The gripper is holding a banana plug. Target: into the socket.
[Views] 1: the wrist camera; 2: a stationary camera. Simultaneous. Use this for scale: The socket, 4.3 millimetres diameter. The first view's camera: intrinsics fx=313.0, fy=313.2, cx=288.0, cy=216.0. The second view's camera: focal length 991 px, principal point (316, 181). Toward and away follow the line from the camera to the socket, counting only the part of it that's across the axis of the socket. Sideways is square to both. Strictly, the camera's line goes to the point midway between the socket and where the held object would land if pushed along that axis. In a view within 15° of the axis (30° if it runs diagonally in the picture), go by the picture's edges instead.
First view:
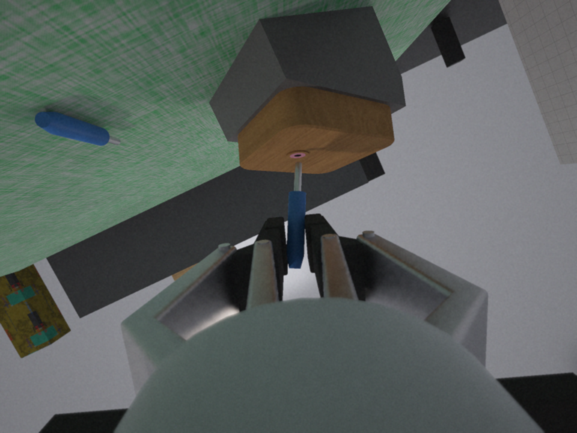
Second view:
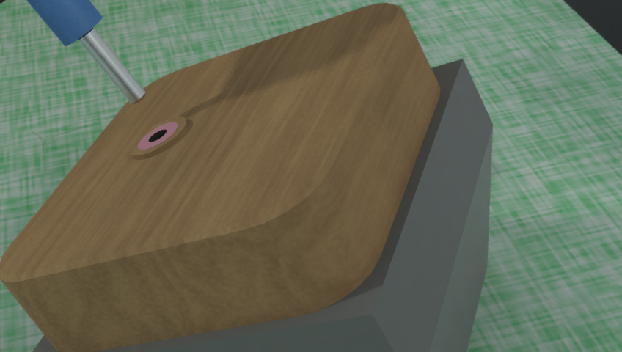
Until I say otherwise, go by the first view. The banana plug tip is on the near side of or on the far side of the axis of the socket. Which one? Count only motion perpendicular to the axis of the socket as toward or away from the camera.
near side
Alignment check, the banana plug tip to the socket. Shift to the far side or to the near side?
far side
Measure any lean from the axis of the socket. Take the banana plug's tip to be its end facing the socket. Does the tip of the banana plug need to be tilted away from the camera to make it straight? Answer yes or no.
no
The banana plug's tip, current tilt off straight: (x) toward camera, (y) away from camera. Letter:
y
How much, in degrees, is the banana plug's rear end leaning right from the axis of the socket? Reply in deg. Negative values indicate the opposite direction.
-7.1
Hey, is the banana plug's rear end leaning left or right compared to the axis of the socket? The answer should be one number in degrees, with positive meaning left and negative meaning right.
7.1
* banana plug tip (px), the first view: (298, 162)
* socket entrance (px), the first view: (297, 155)
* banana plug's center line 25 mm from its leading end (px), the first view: (297, 205)
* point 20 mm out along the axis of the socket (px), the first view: (300, 188)
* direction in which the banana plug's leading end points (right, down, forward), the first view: [0.04, -0.98, 0.18]
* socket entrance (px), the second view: (157, 135)
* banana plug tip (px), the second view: (139, 99)
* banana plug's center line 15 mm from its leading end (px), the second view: (93, 43)
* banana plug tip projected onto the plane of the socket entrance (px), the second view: (155, 124)
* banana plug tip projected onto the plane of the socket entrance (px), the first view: (297, 151)
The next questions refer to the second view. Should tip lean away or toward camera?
away
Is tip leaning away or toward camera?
toward
